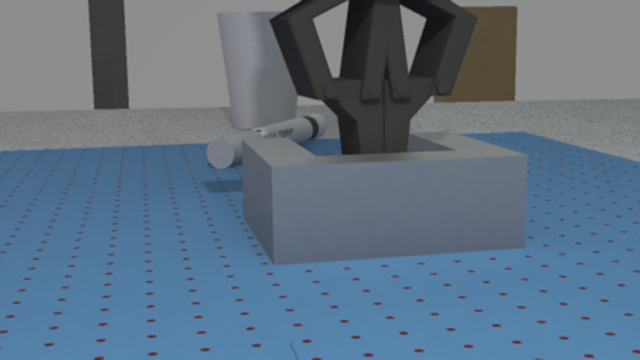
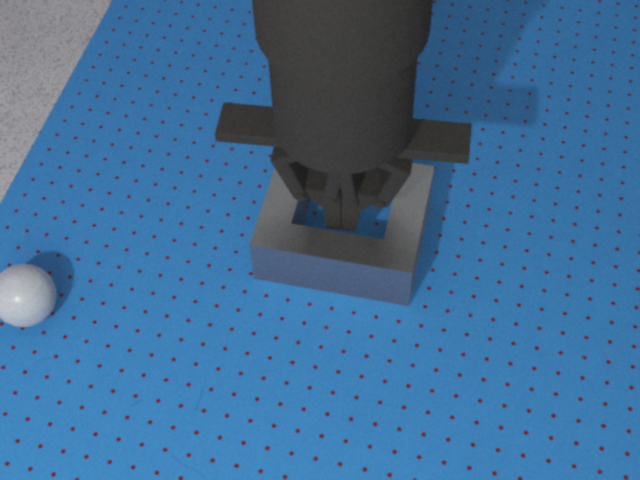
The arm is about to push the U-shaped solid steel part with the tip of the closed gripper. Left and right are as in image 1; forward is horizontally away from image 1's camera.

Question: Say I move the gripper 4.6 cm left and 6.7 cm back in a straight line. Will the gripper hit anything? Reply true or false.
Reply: true
